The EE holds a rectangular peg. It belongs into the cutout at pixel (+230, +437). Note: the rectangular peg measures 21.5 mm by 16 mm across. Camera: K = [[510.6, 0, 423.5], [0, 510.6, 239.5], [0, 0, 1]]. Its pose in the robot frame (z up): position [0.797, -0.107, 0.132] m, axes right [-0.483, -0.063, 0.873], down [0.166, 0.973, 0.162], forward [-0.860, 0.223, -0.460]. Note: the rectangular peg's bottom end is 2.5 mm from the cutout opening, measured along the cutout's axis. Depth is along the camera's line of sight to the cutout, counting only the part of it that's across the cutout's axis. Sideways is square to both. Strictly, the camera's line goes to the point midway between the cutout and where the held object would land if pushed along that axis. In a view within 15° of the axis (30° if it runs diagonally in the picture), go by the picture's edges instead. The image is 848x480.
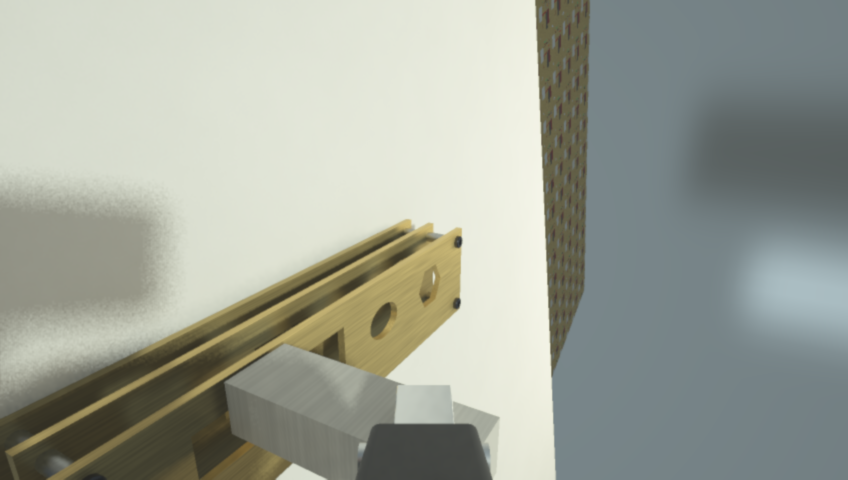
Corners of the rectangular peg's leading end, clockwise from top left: (224, 382), (284, 343), (289, 390), (232, 433)
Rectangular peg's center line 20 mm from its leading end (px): (316, 409)
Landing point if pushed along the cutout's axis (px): (253, 384)
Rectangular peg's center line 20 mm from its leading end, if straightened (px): (315, 409)

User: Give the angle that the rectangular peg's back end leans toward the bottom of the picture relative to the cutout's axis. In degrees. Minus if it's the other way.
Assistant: 0

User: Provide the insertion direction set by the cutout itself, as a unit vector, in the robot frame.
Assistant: [0.00, 0.00, -1.00]

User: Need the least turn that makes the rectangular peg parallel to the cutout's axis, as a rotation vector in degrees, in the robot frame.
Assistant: [0, 0, 0]

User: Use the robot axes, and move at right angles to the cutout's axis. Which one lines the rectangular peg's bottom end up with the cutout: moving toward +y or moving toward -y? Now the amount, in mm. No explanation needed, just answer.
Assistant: +y, 12.1 mm

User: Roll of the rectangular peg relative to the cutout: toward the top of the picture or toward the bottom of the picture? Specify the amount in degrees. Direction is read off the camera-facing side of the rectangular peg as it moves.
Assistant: 0 deg

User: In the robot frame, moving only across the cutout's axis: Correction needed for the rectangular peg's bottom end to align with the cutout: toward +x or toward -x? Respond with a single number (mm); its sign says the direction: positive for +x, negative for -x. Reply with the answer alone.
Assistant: 8.0

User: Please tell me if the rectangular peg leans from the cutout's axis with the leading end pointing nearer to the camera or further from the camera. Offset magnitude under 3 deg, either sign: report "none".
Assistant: none
